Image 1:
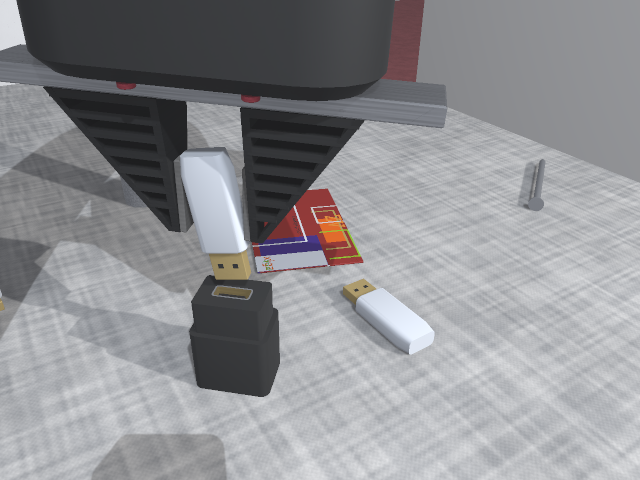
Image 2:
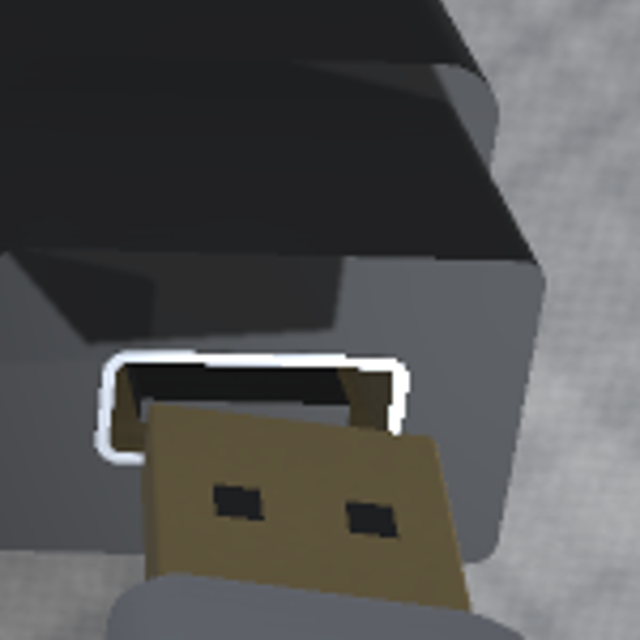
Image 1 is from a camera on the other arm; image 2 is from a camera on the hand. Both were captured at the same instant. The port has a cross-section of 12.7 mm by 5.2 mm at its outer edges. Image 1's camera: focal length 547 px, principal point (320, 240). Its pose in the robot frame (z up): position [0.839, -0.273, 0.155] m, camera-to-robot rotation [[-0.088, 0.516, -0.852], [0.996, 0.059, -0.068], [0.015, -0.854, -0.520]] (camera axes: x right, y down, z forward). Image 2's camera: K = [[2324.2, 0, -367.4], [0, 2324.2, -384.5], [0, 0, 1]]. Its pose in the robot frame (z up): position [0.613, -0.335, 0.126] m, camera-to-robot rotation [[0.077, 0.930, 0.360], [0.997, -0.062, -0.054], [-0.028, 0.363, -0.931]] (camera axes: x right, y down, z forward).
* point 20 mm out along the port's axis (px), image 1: (228, 244)
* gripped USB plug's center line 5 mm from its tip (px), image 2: (296, 541)
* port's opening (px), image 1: (232, 292)

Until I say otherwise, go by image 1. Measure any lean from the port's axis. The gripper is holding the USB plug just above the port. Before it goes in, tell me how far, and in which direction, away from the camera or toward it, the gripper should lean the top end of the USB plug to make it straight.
2 degrees, toward the camera

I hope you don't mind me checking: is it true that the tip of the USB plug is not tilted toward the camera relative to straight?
No
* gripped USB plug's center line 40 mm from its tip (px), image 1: (207, 171)
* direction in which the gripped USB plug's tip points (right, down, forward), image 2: [0.17, -0.37, 0.92]
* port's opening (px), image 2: (250, 410)
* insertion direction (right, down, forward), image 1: [-0.02, 0.85, 0.52]

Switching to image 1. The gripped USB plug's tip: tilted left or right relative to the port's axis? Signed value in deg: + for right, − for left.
8

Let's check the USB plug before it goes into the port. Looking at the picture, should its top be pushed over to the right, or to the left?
Right
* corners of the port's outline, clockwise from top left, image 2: (116, 360), (397, 368), (382, 459), (106, 451)
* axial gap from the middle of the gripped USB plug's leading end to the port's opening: 5.5 mm
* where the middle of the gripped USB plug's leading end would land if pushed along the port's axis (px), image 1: (234, 288)

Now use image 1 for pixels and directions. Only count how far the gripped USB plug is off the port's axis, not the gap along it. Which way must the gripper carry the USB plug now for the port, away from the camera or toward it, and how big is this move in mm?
Toward the camera, 2.0 mm.
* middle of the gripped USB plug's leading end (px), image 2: (285, 457)
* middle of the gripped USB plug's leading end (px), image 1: (233, 276)
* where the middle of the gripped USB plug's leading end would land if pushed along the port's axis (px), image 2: (257, 372)

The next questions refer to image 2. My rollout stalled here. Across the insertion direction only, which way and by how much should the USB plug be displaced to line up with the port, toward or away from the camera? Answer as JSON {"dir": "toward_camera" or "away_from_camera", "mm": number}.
{"dir": "away_from_camera", "mm": 2.0}

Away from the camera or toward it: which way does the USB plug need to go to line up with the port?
away

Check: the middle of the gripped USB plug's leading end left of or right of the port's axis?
right

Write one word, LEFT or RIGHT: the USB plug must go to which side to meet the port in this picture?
LEFT
